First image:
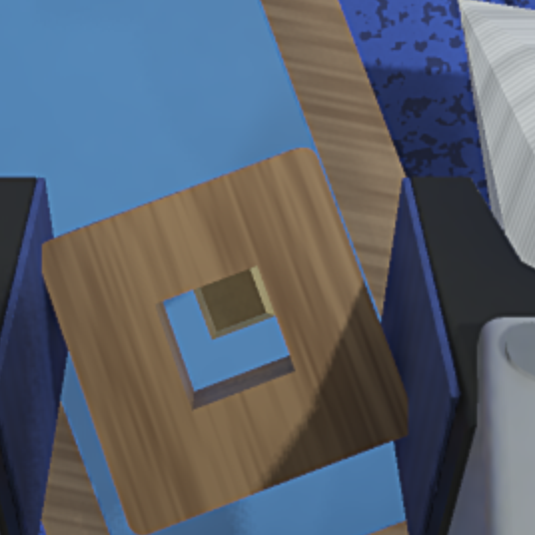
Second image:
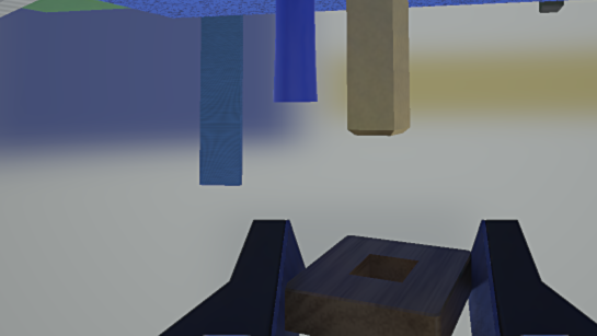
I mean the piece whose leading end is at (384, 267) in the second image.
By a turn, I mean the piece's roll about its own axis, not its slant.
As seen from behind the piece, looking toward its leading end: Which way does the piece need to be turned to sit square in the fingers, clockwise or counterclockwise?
Clockwise
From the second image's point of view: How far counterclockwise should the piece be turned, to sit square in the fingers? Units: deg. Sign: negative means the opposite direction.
+20.1
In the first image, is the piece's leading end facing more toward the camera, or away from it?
Away
